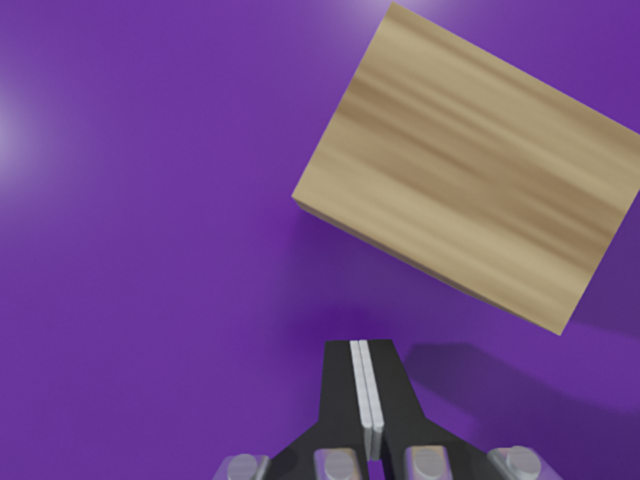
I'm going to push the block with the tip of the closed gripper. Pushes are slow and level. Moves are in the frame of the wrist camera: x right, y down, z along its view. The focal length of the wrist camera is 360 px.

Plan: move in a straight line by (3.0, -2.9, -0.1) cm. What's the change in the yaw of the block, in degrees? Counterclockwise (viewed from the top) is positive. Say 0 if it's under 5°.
31

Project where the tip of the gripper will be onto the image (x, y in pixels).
(480, 240)

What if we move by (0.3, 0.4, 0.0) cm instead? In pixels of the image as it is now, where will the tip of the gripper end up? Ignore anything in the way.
(369, 371)

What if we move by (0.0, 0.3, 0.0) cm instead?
(357, 370)
